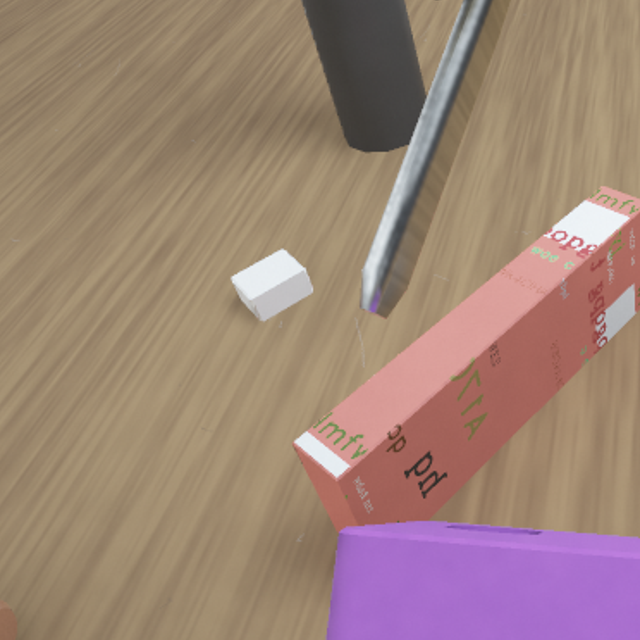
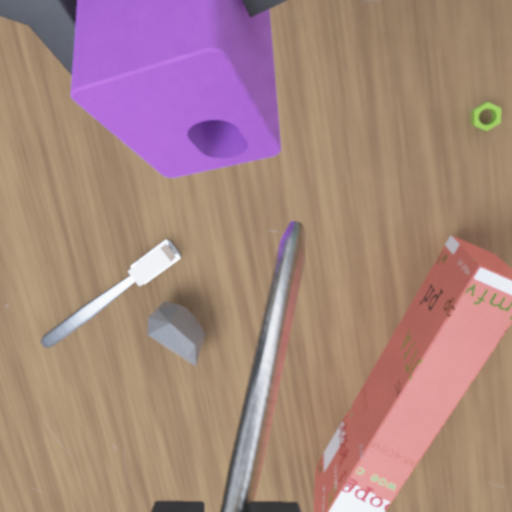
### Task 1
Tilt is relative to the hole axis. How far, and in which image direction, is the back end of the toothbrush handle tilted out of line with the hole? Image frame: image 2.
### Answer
16° to the left

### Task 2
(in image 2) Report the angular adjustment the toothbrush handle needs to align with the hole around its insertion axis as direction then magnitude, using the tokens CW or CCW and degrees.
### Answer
CCW 4

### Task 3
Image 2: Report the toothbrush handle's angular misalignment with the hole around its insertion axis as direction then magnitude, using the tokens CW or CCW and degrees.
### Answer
CW 4

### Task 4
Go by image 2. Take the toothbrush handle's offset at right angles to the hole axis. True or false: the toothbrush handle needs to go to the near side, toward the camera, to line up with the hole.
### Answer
False

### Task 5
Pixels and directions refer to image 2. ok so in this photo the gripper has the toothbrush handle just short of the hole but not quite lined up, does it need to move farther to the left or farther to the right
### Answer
farther to the left

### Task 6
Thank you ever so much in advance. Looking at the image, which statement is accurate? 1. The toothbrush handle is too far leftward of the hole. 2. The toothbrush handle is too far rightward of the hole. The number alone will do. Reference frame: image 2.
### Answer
2
